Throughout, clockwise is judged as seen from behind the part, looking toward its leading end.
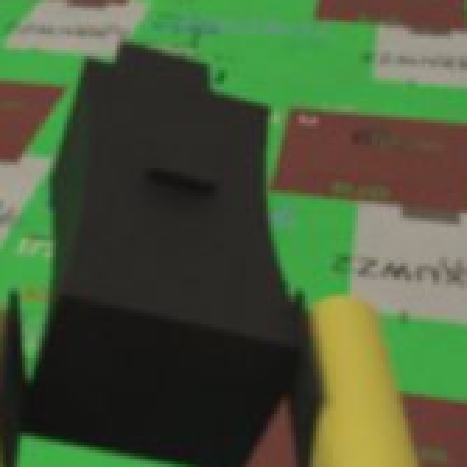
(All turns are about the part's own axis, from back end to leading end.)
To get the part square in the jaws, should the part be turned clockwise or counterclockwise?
Counterclockwise

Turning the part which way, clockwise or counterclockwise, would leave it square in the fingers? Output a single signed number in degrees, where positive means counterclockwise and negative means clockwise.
17
